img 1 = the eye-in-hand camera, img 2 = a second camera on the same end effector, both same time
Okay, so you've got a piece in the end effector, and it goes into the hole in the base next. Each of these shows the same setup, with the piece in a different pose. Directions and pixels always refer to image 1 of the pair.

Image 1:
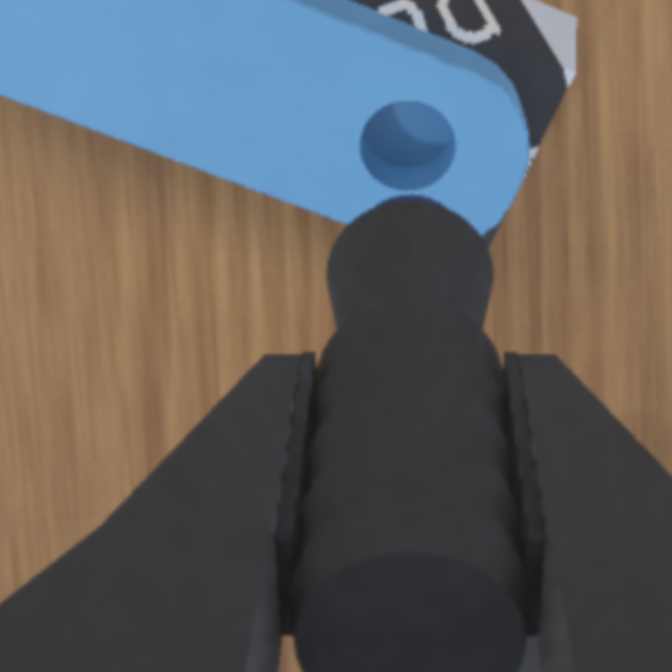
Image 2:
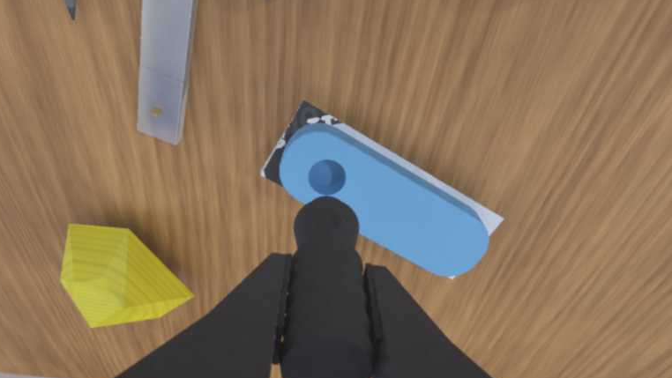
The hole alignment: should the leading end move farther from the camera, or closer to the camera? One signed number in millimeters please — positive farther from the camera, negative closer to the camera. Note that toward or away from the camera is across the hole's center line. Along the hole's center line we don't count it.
-0.2
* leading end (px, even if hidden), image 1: x=409, y=242
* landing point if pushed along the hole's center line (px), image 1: x=407, y=147
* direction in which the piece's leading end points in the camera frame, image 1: [0.00, -0.46, 0.89]

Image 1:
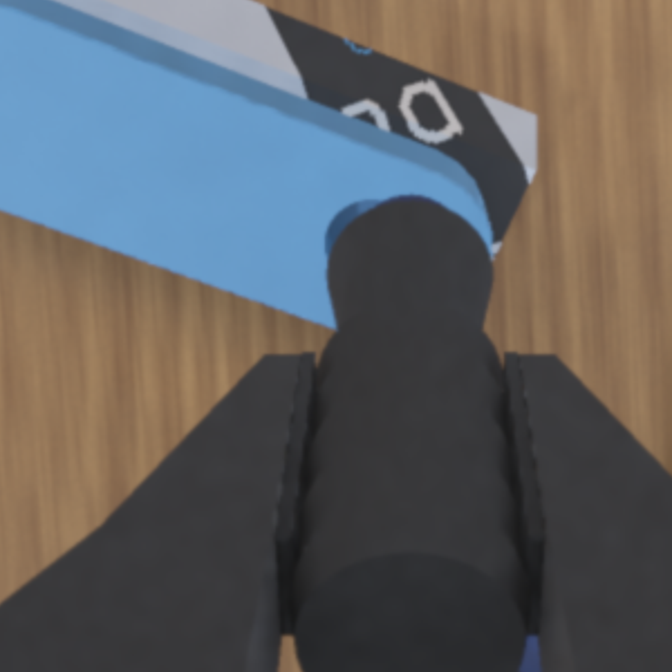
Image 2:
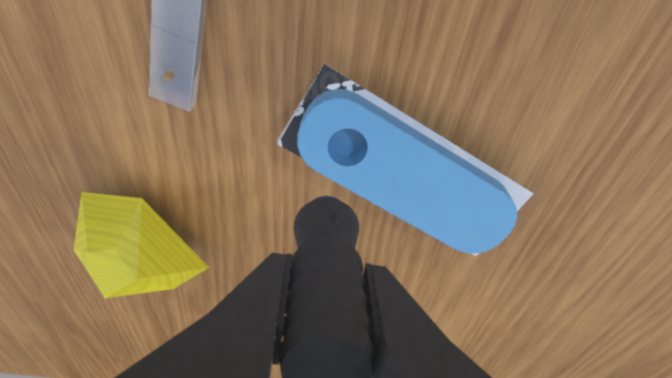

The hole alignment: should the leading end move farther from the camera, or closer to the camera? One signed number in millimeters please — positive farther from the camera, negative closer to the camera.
+9.2
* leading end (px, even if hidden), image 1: x=409, y=242
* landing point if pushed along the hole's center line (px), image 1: x=402, y=168
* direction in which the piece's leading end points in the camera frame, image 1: [0.00, -0.46, 0.89]

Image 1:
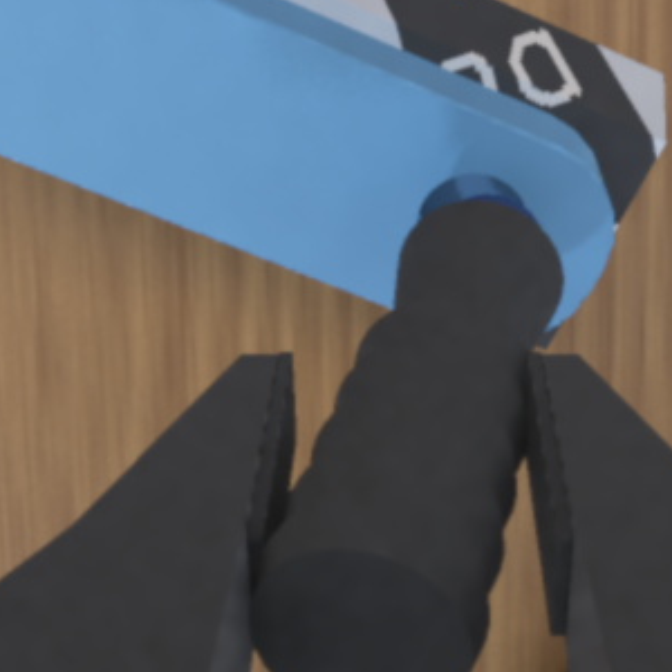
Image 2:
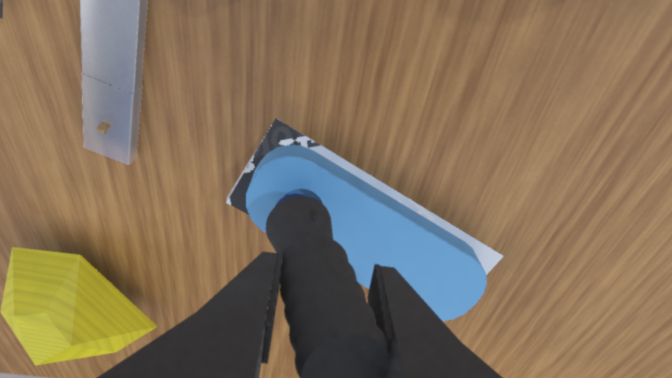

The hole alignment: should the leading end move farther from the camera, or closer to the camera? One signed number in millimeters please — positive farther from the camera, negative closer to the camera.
-0.6
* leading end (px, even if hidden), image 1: x=491, y=242
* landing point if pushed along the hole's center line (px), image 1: x=489, y=228
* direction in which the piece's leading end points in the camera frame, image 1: [0.20, -0.46, 0.86]

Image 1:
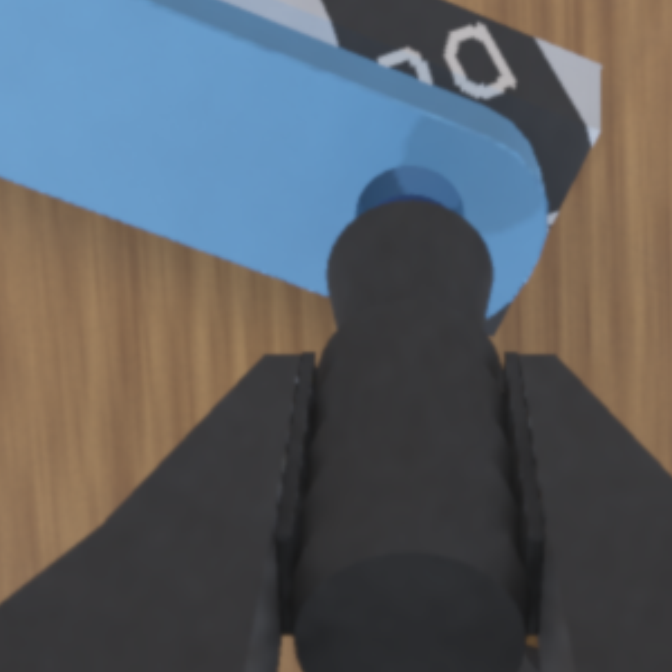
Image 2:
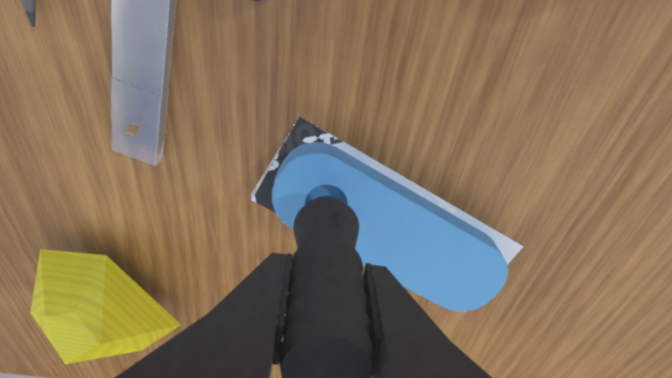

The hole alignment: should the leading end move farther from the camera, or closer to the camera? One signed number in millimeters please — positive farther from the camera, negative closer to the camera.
0.0
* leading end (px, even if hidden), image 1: x=409, y=242
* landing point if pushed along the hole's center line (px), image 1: x=409, y=216
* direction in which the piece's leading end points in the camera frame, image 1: [0.00, -0.46, 0.89]

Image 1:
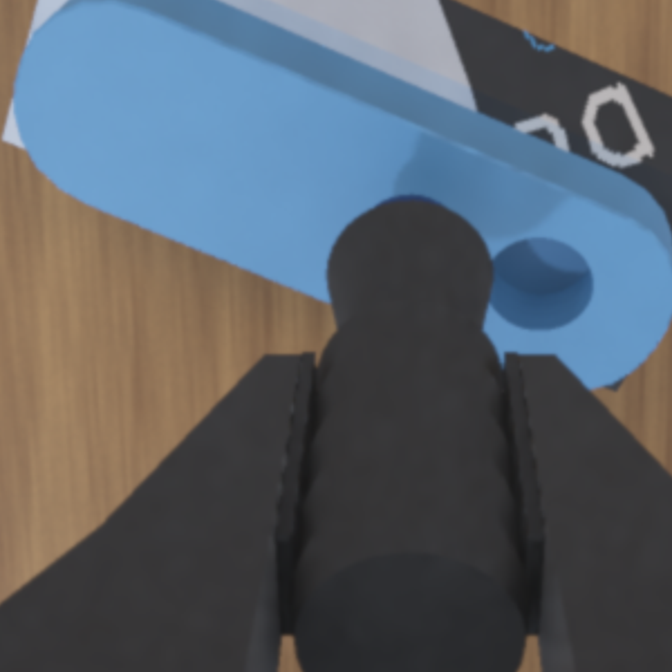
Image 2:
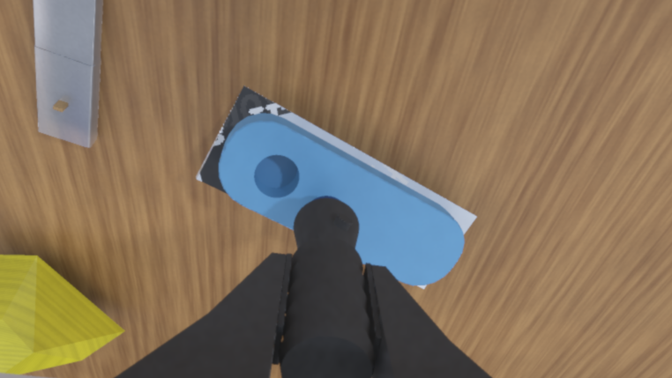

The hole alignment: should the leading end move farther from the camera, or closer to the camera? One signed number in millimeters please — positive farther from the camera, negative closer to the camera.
+5.9
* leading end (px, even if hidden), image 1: x=409, y=242
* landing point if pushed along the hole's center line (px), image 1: x=415, y=218
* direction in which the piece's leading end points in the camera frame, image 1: [0.00, -0.46, 0.89]
